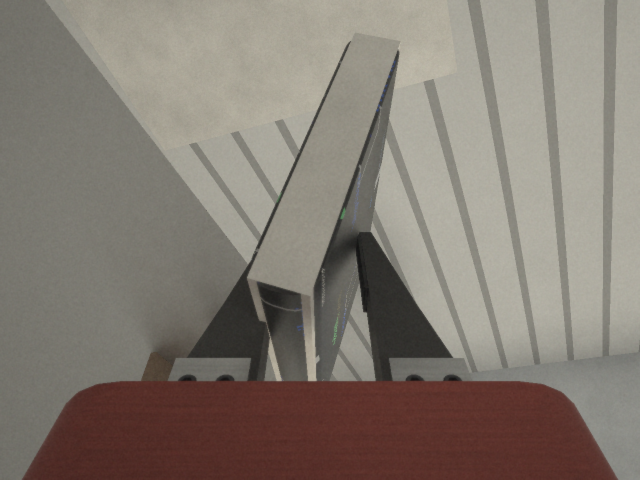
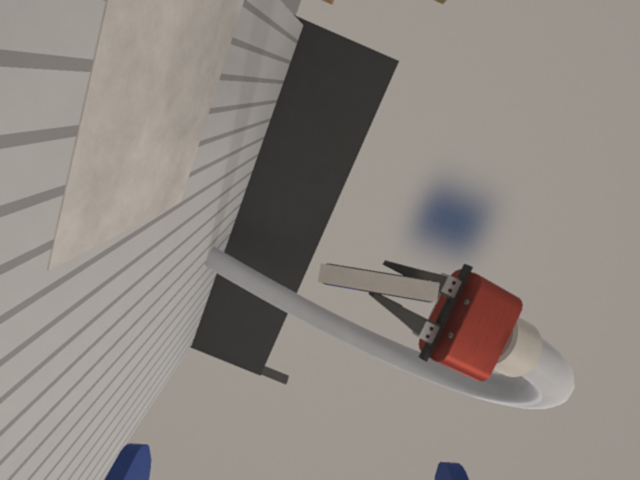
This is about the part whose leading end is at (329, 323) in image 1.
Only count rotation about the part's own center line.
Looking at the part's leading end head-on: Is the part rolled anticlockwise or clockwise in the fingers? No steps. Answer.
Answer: anticlockwise
